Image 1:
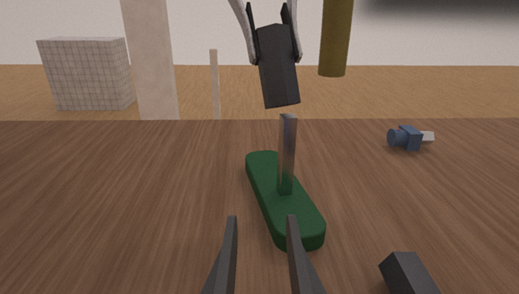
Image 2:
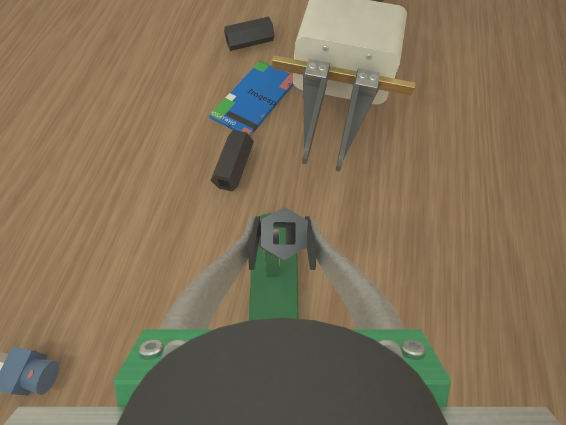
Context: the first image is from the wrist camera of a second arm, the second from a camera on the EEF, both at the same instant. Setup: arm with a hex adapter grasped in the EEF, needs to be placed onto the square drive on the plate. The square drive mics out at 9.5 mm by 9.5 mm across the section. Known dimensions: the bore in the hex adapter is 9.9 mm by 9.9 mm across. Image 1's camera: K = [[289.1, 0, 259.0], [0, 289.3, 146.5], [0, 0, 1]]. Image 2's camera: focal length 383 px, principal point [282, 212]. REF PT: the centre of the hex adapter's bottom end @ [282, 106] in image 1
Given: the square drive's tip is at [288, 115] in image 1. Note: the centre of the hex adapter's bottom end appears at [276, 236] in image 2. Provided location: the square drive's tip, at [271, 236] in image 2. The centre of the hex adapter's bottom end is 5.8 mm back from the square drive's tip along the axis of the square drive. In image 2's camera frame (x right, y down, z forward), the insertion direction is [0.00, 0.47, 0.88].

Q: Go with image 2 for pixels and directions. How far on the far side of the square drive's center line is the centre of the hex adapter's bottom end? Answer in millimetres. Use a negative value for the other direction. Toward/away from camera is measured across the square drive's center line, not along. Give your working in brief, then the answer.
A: Image 2: leading end at [276, 236], square drive at [271, 236]
Image 1: leading end at [282, 106], square drive at [288, 115]
Let g be the gap along the axis, d the offset away from image 2's camera, and s the offset to the right in image 2
s ≈ 3.3 mm
In image 2 it looks 0.0 mm out along the axis: 0.41 g + 0.91 d - 0.02 s = 0.0
In image 1 it looks 5.8 mm out along the axis: 0.94 g - 0.31 d - 0.13 s = 5.8
Solving: g = 5.8 mm, d = -2.5 mm
=> -2.5

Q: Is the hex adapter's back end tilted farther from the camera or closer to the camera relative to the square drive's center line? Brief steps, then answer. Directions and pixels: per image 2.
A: Leading end at [276, 236]
30 mm back along its center line: [281, 234]
If it were straight, that would be at [276, 211]
The difference has a component of 21.5 px closer to the camera
At about 1.84 px/mm, that's 21.5 / 1.84 = 11.7 mm
Its back end leans asin(11.7 / 30) = 23° that way, so its leading end points farther from the camera
=> closer

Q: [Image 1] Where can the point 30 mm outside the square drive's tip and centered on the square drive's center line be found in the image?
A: [291, 67]

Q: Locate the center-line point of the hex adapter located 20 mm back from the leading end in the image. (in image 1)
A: [277, 74]

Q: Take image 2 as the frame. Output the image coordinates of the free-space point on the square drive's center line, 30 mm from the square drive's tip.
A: [269, 212]

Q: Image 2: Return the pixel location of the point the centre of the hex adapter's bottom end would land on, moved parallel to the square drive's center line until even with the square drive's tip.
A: [277, 240]

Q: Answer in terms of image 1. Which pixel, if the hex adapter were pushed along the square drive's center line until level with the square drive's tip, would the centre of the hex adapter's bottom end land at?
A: [282, 114]

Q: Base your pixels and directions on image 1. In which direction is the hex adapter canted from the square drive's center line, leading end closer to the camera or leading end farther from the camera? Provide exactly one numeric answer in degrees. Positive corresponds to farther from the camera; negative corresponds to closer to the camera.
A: -20

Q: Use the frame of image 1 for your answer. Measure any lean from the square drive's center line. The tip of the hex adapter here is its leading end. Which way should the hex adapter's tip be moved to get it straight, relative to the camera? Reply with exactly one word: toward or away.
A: away
